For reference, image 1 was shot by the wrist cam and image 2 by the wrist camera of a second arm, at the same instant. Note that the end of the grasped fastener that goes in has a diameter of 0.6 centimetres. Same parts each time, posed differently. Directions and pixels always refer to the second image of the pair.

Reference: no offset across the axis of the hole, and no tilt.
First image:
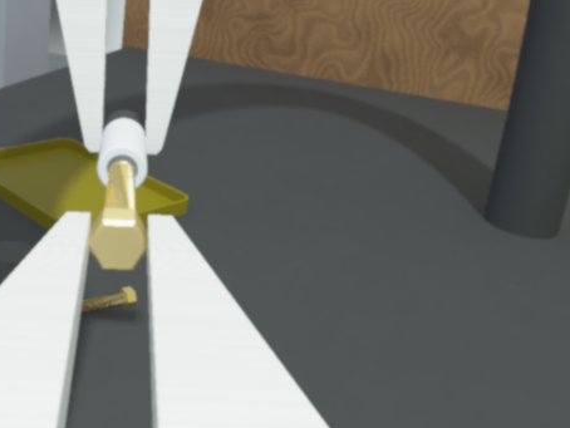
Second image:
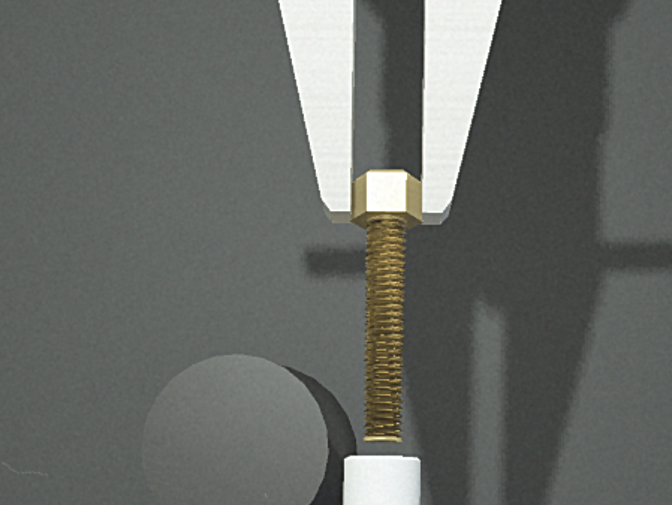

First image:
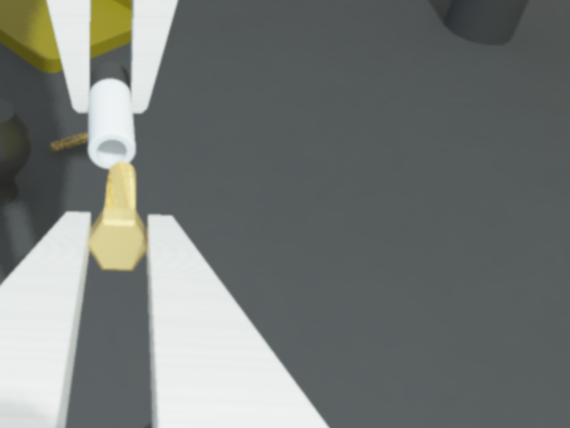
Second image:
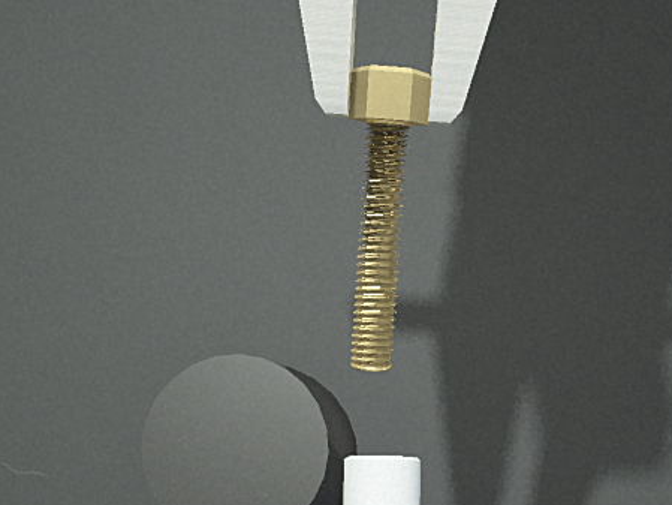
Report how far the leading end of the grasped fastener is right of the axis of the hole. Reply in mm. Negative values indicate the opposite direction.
-1.9
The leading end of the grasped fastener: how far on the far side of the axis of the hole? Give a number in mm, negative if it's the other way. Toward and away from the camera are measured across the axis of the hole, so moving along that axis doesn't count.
-3.5
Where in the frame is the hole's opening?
(382, 457)
